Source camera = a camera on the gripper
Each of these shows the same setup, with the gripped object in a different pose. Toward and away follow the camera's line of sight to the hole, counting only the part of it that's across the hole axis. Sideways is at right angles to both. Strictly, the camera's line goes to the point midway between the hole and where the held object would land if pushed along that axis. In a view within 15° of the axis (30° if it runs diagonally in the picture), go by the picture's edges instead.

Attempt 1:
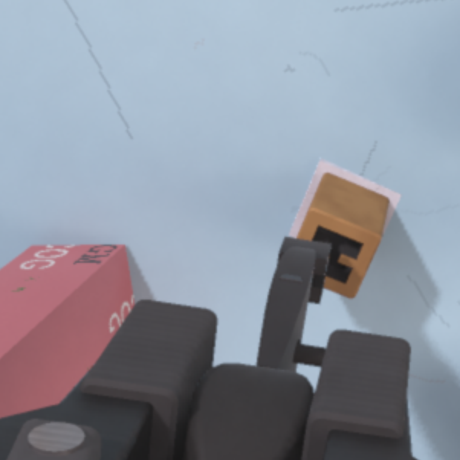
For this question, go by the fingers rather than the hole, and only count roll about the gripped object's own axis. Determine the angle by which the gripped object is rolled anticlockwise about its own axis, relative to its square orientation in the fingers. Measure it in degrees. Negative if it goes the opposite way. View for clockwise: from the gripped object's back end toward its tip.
-1
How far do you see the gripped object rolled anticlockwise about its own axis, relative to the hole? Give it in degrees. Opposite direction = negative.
13
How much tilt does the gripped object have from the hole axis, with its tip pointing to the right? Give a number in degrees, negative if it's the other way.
-1

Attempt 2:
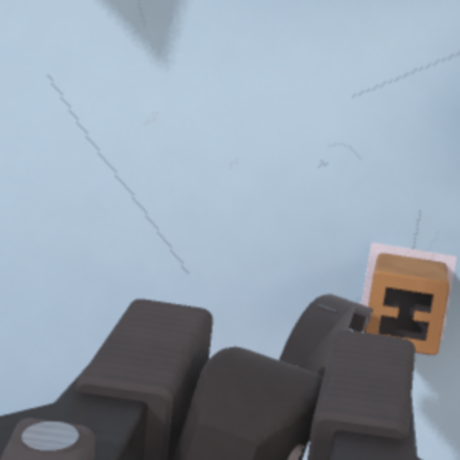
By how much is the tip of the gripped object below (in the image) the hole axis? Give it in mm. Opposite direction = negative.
0.6
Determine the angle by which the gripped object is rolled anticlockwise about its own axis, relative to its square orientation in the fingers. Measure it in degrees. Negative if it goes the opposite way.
-9
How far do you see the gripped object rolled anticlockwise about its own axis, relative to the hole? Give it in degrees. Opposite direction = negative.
-9
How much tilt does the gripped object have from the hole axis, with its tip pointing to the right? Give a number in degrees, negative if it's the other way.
5

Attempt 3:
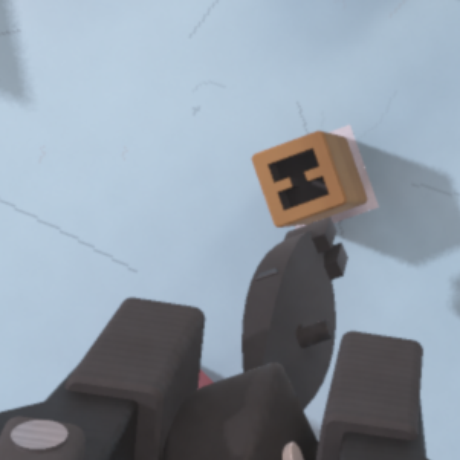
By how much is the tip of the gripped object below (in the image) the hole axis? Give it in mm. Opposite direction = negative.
10.5
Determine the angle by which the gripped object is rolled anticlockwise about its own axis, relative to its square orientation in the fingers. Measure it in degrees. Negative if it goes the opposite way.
30
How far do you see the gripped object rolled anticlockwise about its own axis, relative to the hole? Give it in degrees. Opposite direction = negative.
0
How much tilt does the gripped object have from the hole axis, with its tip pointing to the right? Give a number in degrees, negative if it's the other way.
-6

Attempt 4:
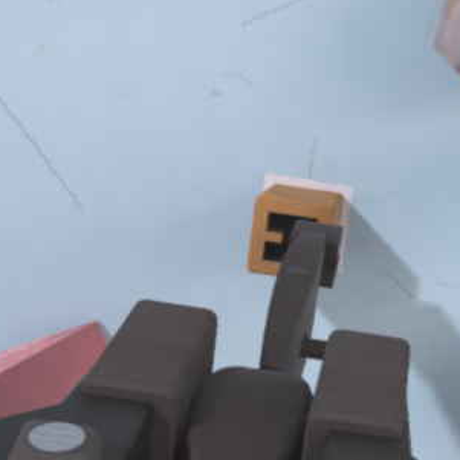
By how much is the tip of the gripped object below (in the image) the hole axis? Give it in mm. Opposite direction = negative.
0.5
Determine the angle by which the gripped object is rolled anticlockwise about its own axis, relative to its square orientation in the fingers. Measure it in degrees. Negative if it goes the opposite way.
0
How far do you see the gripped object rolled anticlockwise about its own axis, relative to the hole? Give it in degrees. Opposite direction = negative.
-1
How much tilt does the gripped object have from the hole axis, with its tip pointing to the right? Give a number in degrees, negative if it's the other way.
1

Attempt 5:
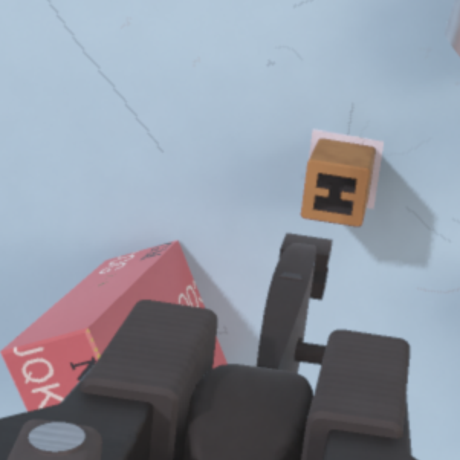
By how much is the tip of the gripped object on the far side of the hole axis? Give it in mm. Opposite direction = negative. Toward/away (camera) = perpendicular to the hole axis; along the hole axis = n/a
-4.3
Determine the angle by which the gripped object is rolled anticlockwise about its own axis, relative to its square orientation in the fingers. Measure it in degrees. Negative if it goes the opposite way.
0
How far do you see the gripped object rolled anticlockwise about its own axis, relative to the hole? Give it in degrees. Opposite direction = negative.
0
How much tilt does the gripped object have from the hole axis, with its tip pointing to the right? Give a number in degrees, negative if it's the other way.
-1

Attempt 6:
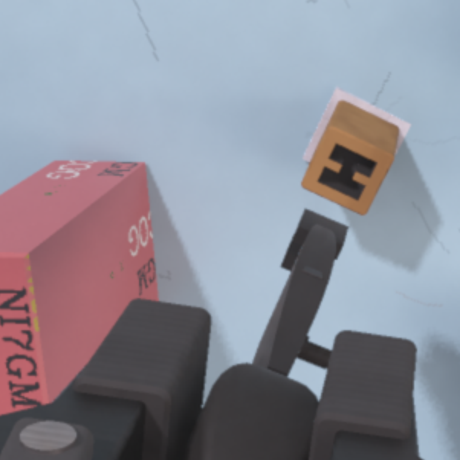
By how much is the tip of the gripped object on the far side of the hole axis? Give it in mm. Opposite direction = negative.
4.7
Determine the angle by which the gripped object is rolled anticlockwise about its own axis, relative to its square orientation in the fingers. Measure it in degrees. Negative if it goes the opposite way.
-15
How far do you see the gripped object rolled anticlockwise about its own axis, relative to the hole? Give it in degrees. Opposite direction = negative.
2
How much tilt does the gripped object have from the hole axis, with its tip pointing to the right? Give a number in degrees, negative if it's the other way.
0

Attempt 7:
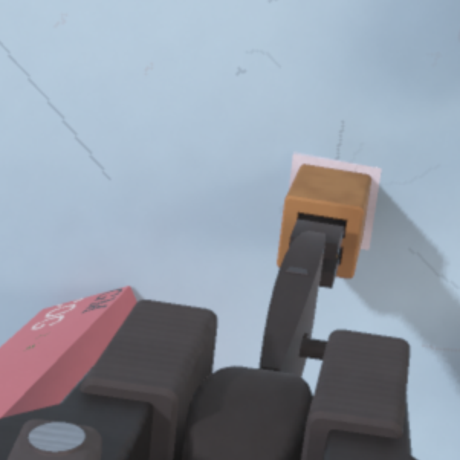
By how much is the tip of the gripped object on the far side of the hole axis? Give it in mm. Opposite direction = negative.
0.0
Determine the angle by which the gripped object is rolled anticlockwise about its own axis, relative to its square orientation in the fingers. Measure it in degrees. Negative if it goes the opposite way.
0
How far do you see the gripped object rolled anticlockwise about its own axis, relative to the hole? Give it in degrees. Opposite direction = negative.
0
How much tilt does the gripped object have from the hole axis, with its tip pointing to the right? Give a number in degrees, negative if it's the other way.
0

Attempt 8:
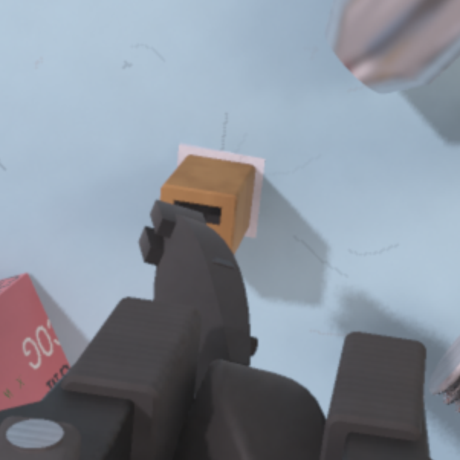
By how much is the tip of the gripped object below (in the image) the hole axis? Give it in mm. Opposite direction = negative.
-4.8
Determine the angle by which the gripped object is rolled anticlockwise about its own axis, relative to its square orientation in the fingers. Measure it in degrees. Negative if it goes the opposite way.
-17
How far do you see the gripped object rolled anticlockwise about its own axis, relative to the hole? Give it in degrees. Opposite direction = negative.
-17
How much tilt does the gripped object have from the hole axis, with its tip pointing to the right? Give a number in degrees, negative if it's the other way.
-21
